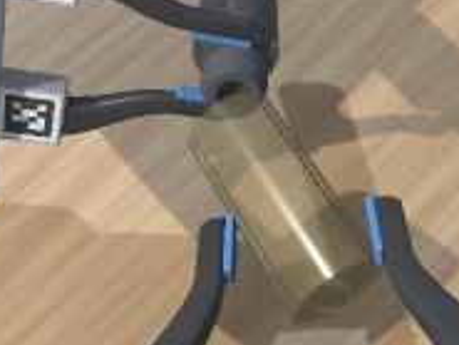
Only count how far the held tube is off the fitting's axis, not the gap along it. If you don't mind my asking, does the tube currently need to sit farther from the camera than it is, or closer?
farther

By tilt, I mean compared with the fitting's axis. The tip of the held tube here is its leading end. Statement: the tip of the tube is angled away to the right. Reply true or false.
false

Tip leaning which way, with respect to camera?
Toward the camera.

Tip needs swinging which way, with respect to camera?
Away from the camera.

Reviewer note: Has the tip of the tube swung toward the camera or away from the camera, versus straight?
The tip has swung 18° toward the camera.
